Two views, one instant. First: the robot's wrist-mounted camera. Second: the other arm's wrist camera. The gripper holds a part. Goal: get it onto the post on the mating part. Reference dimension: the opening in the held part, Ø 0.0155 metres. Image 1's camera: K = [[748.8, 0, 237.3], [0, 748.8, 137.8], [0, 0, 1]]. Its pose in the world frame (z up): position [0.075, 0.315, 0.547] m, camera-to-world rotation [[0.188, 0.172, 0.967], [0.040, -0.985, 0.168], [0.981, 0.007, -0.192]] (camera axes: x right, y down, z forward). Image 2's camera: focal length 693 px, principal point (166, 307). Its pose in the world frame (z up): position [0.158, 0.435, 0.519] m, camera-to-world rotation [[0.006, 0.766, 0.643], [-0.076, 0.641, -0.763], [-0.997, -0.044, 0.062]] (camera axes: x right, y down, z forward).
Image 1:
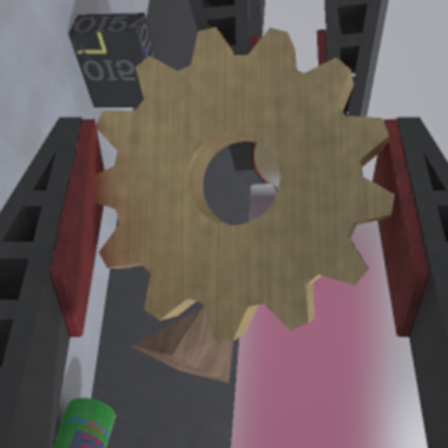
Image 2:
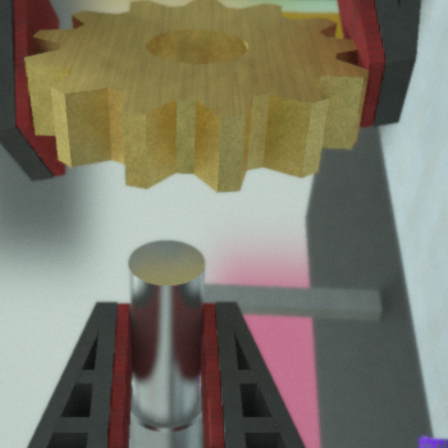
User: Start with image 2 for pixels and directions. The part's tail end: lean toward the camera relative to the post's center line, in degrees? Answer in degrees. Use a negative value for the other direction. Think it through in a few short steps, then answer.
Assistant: Leading end at (195, 112)
10 mm back along its center line: (196, 50)
If it were straight, that would be at (197, 50)
The difference has a component of 0.4 px away from the camera
At about 2.35 px/mm, that's 0.4 / 2.35 = 0.2 mm
Its tail end leans asin(0.2 / 10) = 1° that way, so its leading end points toward the camera
Final answer: -1
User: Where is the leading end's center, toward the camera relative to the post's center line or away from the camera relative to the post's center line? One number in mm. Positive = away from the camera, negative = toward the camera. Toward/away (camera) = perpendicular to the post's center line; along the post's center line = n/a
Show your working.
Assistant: Leading end at (195, 112), post at (166, 261)
Gap along the axis ≈ 23.7 mm
Pushed straight on, it lands at (191, 234)
Its miss has a component of 28.0 px away from the camera
Scale that way ≈ 3.22 px/mm
Offset = 28.0 / 3.22 = 8.7 mm
Final answer: 8.7
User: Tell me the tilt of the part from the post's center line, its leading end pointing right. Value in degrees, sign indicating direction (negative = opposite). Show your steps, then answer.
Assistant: Leading end at (195, 112)
10 mm back along its center line: (196, 50)
If it were straight, that would be at (197, 50)
The difference has a component of 0.2 px left
At about 6.54 px/mm, that's 0.2 / 6.54 = 0.0 mm
Its tail end leans asin(0.0 / 10) = 0° that way
Final answer: 0
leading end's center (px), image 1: (245, 184)
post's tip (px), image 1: (286, 154)
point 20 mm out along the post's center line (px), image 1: (271, 138)
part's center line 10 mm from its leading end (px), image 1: (234, 178)
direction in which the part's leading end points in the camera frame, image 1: [0.19, 0.16, 0.97]
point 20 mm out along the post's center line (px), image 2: (167, 158)
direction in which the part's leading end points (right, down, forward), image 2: [0.00, 0.78, 0.63]
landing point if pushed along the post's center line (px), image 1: (266, 196)
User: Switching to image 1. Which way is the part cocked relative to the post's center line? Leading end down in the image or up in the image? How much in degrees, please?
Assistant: 1 deg up
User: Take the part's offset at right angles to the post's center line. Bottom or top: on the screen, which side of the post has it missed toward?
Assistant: bottom
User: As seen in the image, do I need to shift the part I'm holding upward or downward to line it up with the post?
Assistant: upward
